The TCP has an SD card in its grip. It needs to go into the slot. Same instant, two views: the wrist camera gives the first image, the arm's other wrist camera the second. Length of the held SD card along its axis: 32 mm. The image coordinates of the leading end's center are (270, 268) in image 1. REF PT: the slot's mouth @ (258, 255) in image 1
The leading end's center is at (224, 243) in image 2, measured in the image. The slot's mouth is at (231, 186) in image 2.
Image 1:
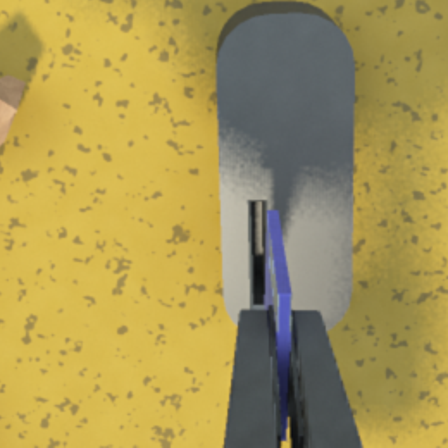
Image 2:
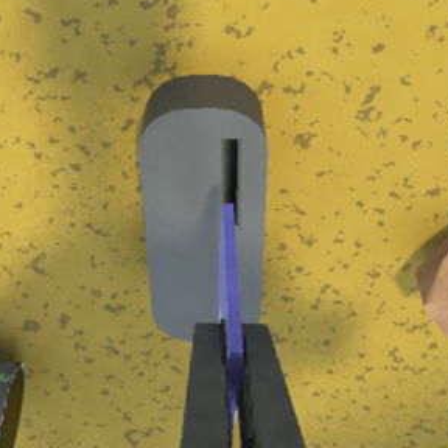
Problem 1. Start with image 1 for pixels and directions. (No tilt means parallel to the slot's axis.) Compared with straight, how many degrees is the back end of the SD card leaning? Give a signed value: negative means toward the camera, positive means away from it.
-5°
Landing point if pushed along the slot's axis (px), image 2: (223, 202)
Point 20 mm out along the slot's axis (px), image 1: (264, 312)

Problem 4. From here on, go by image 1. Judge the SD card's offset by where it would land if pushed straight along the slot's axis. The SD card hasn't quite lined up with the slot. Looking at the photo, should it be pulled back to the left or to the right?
It should be pulled back to the left.

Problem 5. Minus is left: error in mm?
2.1 mm
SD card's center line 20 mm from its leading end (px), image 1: (277, 325)
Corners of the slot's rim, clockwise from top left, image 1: (250, 203), (264, 202), (266, 306), (253, 307)
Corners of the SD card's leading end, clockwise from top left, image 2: (222, 202), (233, 203), (226, 280), (217, 280)
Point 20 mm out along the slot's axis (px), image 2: (234, 252)

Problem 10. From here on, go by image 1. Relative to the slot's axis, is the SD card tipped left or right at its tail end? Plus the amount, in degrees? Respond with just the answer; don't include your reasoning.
1 degree left

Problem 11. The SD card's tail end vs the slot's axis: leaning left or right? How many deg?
1 degree left
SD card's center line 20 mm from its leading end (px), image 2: (229, 328)

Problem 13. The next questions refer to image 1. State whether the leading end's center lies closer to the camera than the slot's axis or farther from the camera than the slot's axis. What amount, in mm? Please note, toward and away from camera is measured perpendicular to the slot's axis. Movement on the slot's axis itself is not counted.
4.5 mm closer

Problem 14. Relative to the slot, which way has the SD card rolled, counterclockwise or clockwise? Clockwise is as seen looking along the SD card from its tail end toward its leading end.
Clockwise

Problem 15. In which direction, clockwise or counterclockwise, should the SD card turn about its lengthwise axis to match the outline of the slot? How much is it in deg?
3 degrees counterclockwise
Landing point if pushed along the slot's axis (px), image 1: (266, 235)
